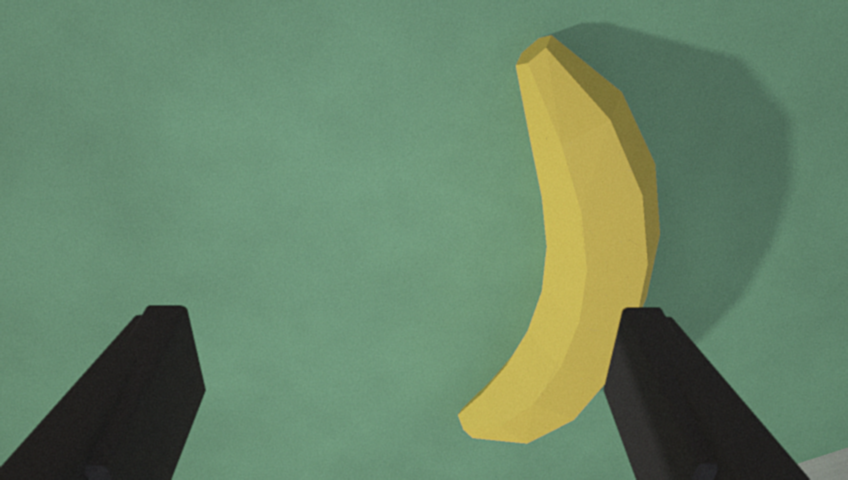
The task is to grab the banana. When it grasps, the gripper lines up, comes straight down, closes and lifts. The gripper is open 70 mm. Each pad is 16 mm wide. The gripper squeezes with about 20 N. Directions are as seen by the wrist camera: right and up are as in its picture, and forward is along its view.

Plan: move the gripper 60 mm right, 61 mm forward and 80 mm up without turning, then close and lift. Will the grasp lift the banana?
No.
